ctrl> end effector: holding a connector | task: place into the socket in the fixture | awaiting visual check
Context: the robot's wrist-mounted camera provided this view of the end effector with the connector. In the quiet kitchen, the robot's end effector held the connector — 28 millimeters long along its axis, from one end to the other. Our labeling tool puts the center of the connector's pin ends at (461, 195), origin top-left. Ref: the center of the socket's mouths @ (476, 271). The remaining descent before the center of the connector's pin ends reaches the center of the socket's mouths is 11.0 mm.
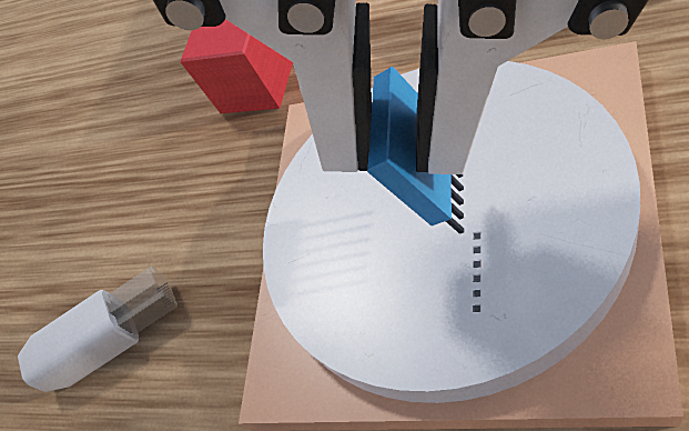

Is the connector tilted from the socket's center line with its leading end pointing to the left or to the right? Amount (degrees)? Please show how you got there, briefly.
Leading end at (461, 195)
20 mm back along its center line: (405, 141)
If it were straight, that would be at (439, 133)
The difference has a component of 35.1 px to the left
At about 5.53 px/mm, that's 35.1 / 5.53 = 6.3 mm
Its rear end leans asin(6.3 / 20) = 18° that way, so its leading end points to the right
=> right, 18°

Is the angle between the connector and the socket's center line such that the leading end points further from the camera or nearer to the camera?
nearer

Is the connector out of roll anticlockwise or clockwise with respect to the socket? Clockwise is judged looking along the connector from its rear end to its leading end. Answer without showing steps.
anticlockwise

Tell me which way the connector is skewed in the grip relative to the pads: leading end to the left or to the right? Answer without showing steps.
right

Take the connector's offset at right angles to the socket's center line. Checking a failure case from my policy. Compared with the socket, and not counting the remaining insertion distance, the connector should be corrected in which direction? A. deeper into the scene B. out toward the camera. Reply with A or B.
B

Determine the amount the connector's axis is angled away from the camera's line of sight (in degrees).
46°

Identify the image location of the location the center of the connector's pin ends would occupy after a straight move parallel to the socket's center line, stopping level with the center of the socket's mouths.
(471, 223)

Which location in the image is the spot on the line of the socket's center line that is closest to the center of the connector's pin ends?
(466, 245)
